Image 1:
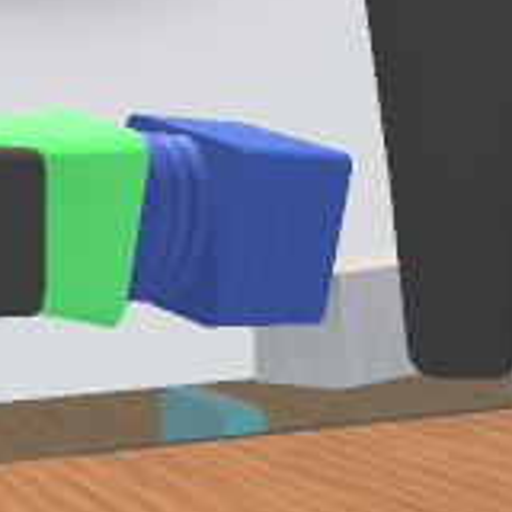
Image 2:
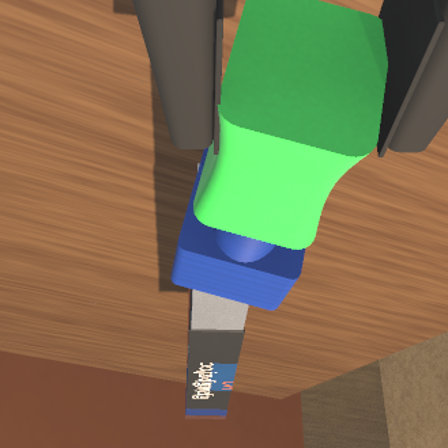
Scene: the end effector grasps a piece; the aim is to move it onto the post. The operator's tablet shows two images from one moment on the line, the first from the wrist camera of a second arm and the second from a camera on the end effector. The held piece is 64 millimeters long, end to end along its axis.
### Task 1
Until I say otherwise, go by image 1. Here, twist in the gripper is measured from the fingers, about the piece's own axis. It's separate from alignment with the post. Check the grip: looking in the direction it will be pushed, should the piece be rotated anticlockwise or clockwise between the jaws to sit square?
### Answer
It should be rotated anticlockwise between the jaws.
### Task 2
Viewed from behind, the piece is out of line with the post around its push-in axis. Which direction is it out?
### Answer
Clockwise
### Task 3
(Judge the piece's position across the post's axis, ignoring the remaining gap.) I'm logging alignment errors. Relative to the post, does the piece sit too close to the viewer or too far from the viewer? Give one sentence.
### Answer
It sits too close to the viewer.
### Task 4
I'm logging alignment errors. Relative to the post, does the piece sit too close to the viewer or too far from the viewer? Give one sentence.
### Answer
It sits too close to the viewer.
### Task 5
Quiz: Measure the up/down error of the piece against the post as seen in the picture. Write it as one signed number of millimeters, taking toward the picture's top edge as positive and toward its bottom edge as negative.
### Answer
+14.4 mm
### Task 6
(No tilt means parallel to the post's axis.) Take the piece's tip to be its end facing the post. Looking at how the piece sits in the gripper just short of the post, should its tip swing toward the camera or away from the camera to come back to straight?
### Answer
Its tip should swing 4° away from the camera.
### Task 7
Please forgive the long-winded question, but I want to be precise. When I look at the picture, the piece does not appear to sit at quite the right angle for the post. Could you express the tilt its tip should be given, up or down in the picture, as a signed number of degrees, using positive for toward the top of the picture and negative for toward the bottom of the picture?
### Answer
+5°
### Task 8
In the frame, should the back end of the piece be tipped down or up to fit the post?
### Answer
down
